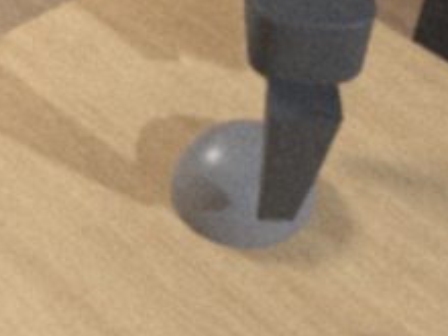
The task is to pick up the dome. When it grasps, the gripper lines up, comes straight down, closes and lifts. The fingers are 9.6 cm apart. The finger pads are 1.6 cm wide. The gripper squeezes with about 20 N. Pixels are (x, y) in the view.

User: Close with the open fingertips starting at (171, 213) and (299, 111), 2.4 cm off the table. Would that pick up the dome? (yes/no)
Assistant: no
